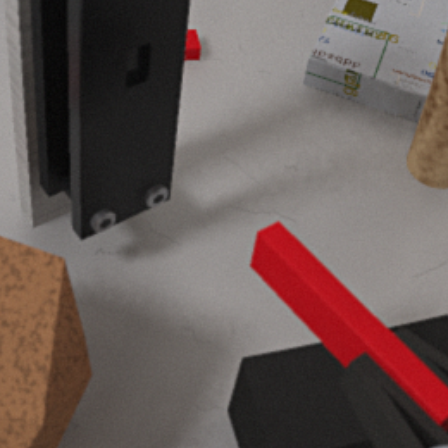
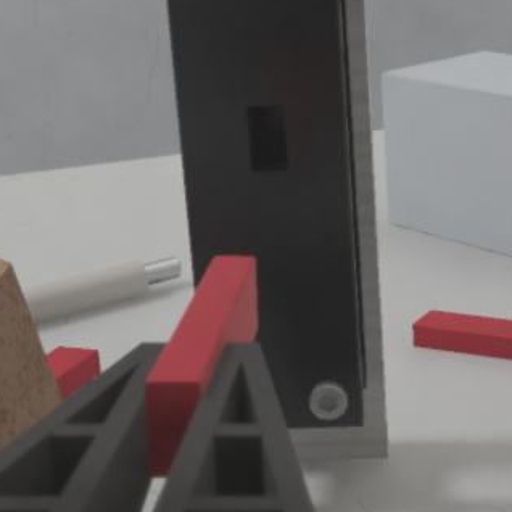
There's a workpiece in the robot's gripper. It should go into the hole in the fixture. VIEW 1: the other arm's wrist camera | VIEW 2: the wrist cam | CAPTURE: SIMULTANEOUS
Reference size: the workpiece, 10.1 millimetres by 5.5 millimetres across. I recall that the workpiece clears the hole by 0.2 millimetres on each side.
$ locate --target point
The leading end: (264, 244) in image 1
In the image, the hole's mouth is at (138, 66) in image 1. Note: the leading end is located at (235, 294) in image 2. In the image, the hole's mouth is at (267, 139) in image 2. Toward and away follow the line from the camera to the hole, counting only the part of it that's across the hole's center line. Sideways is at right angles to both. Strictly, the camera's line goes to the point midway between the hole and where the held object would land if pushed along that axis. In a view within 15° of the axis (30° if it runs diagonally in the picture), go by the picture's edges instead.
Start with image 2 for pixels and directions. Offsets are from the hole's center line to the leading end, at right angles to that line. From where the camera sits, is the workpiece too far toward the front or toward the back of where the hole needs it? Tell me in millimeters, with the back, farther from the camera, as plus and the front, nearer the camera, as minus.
+9.3 mm

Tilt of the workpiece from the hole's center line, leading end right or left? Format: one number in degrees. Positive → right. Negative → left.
1

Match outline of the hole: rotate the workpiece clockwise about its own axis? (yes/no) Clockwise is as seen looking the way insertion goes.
no

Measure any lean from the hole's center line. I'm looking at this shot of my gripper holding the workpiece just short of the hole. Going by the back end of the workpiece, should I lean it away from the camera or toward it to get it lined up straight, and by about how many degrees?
Away from the camera, 3°

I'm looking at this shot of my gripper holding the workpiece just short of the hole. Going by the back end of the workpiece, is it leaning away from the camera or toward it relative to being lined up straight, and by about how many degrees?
Toward the camera, 3°
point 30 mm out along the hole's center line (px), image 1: (225, 156)
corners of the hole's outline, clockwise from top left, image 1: (127, 50), (151, 41), (148, 80), (125, 89)
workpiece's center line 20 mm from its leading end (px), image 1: (334, 315)
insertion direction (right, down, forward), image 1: [-0.55, -0.60, 0.58]
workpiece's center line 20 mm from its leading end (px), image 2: (214, 341)
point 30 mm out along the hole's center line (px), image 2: (246, 189)
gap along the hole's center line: 45.0 mm
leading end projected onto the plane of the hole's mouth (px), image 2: (268, 200)
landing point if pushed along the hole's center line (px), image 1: (134, 102)

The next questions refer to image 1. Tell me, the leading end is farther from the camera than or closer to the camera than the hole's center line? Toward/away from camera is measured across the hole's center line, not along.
farther
